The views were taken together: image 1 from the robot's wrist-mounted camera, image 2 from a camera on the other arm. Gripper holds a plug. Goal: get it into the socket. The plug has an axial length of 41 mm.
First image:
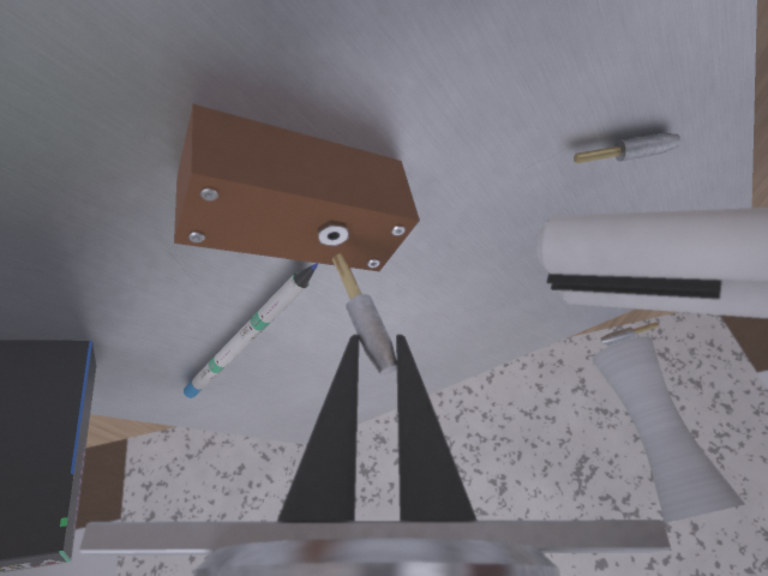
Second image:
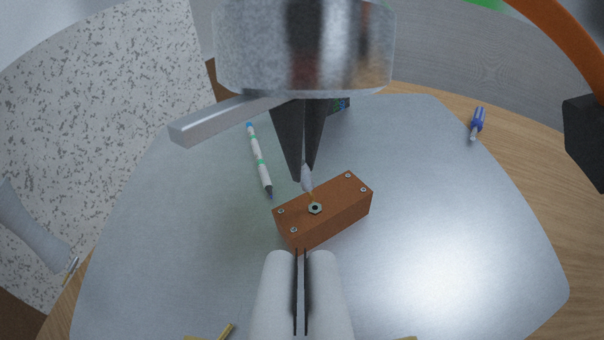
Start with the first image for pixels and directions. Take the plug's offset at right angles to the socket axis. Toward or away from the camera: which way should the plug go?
Toward the camera

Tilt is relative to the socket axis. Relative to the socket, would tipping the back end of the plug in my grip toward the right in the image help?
No
